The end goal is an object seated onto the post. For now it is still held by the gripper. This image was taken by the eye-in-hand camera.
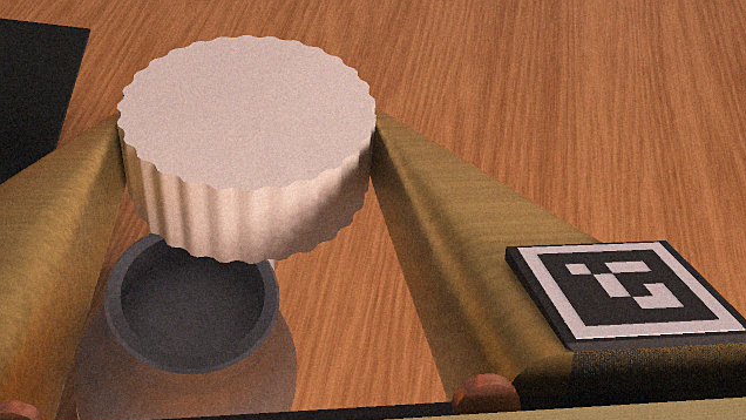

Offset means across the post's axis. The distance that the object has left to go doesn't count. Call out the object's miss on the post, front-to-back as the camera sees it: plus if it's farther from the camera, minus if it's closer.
+3.6 mm

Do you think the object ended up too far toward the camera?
No

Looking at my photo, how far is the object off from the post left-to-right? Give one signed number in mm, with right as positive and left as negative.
+8.1 mm

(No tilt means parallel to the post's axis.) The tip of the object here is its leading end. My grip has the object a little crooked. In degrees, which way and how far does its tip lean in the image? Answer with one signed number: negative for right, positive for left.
-6.5°

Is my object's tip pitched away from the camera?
No.

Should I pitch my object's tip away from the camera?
Yes.

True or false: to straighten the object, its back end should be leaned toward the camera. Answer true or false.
true
